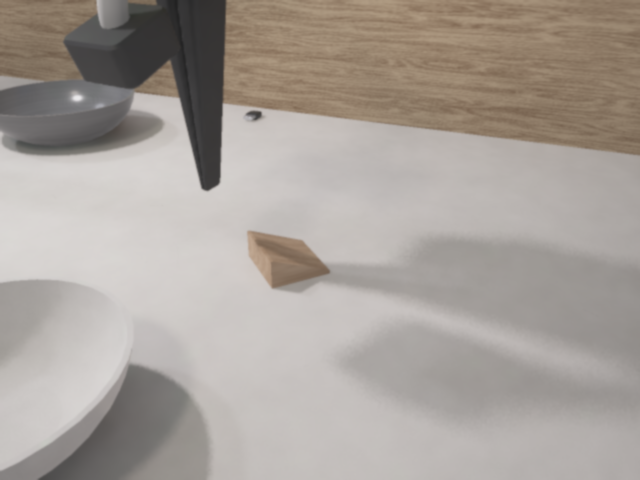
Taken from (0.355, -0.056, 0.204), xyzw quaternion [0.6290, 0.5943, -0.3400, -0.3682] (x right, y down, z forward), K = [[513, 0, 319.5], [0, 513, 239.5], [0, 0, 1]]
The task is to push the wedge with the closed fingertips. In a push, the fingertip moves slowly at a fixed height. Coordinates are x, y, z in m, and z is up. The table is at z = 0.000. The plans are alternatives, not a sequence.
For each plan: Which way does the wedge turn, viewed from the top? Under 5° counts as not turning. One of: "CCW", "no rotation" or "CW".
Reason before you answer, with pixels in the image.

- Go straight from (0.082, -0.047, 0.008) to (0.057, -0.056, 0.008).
Center of mass: (280, 257)
Path: (305, 292) to (290, 271)
The line of the push goes through the center of mass.
That leaves almost no lever to turn it.
Answer: no rotation

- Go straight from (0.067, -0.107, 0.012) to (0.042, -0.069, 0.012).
Center of mass: (280, 257)
Path: (214, 275) to (272, 254)
The line of the push goes through the center of mass.
That leaves almost no lever to turn it.
Answer: no rotation
